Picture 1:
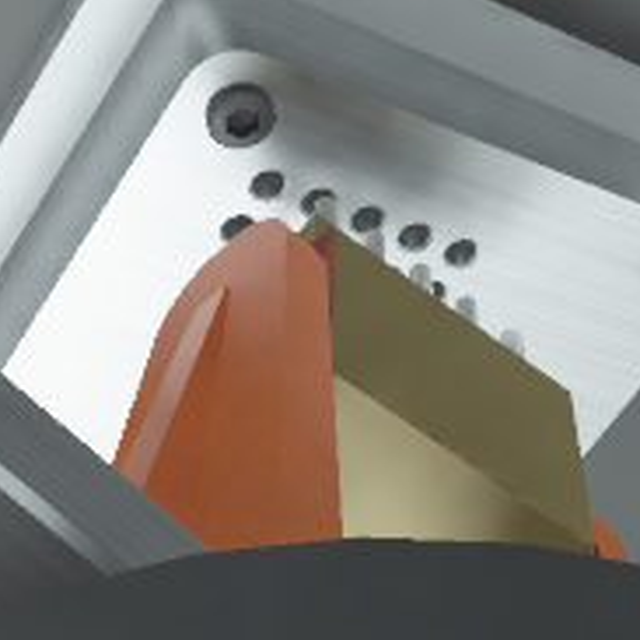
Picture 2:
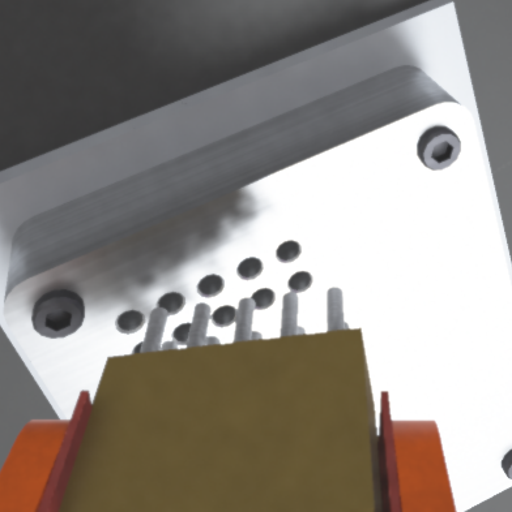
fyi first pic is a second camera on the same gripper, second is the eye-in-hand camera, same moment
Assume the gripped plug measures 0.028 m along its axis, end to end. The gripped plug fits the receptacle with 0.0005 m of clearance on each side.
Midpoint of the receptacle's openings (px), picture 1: (353, 242)
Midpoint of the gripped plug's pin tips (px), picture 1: (401, 293)
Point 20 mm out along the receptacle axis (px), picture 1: (409, 406)
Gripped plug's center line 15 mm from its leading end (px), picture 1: (402, 396)
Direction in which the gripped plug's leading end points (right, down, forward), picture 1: [0.01, -0.40, 0.92]
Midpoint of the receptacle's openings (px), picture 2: (217, 301)
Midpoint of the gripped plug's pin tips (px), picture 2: (250, 320)
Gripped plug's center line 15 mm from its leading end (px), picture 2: (237, 435)
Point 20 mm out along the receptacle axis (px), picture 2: (252, 433)
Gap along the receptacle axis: 0.59 cm
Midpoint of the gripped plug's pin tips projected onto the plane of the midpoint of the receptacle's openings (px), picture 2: (240, 287)
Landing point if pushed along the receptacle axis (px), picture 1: (385, 249)

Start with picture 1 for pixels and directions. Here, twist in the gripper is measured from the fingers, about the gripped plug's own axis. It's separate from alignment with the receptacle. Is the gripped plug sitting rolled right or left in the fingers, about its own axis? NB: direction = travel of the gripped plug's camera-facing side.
Left

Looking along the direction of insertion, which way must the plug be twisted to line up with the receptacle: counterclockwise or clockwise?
counterclockwise

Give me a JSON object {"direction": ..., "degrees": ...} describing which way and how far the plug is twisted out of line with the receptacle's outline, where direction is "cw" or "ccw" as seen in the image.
{"direction": "cw", "degrees": 7}

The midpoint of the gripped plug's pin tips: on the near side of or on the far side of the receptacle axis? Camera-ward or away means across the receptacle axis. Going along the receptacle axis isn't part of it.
Far side

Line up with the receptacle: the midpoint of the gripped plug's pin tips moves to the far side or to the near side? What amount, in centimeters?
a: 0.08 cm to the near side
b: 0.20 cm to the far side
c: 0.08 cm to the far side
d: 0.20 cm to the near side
d

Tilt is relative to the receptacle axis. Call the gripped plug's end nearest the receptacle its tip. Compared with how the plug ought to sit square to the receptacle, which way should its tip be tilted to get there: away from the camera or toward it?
Toward it

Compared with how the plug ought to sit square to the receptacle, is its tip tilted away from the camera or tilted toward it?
Away from the camera

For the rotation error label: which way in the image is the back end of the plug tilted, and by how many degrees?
Left, 10°
